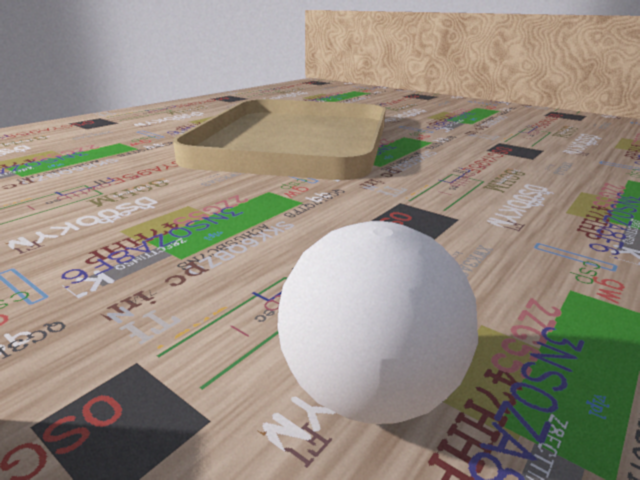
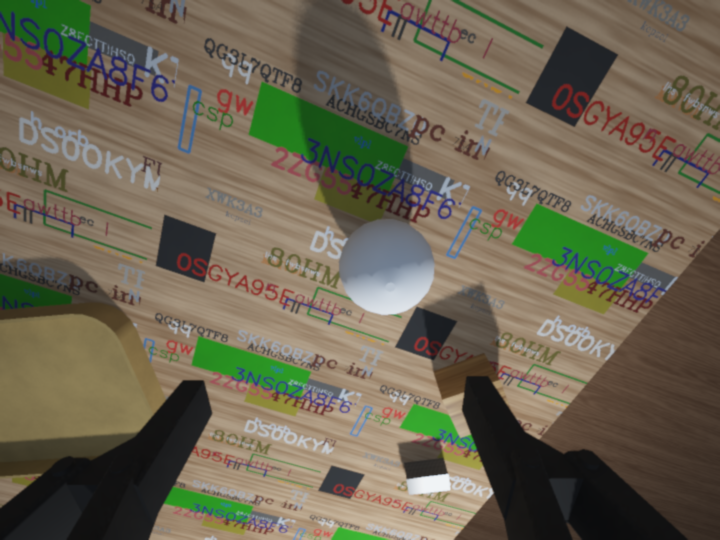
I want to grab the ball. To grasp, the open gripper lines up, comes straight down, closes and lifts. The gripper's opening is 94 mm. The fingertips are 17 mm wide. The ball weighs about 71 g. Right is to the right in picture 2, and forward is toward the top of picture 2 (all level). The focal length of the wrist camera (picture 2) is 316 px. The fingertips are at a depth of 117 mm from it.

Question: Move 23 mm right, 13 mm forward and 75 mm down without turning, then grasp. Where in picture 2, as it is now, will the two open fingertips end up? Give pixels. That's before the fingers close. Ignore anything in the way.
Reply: (302, 280) and (467, 278)

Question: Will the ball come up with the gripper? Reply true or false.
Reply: false
